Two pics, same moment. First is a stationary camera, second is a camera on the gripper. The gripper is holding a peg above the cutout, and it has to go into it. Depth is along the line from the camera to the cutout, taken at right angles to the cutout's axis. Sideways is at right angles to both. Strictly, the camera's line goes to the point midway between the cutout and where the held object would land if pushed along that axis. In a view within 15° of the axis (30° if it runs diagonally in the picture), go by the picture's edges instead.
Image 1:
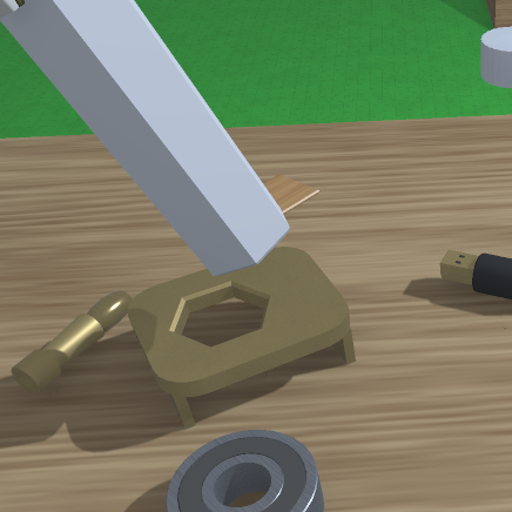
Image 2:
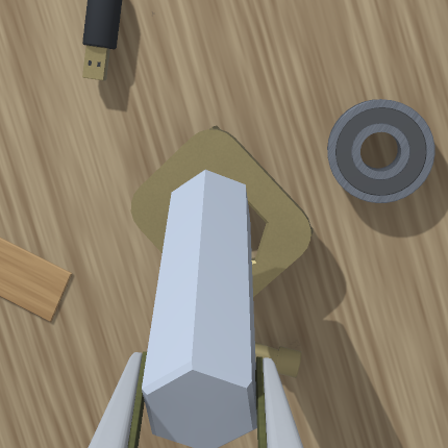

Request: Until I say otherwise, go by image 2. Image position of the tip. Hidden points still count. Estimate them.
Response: x=211, y=205
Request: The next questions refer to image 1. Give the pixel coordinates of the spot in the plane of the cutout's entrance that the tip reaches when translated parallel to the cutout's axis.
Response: x=266, y=313
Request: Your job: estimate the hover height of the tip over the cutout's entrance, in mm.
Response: 23.9 mm
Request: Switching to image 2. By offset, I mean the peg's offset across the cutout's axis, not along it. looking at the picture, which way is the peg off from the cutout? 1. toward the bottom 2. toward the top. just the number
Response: 2
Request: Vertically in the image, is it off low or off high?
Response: High
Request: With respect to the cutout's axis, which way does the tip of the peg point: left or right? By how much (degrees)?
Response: left, 6.4°
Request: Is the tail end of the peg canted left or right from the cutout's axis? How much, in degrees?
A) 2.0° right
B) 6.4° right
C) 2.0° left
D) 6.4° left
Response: B
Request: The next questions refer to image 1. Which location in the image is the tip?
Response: x=250, y=244
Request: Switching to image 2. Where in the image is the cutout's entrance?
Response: x=227, y=231
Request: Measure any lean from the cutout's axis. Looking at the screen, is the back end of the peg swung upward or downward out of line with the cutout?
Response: downward
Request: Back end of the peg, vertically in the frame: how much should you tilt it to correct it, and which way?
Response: 21.8°, up
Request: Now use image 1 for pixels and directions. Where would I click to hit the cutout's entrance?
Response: x=221, y=312
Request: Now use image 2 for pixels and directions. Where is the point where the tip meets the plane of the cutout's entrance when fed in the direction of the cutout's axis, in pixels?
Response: x=221, y=194
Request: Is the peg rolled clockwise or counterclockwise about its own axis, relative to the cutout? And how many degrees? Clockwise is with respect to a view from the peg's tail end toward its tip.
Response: counterclockwise, 22.0°
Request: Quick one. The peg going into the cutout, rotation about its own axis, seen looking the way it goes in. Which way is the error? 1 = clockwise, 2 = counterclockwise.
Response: 2
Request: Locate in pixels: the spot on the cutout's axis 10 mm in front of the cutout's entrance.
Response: x=223, y=237
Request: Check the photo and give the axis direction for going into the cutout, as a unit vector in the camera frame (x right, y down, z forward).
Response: [0.18, -0.11, 0.98]
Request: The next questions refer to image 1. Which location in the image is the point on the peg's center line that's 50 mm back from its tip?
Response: x=124, y=79
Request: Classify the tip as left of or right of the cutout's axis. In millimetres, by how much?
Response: right, 12.3 mm
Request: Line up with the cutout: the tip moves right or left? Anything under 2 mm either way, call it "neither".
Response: left
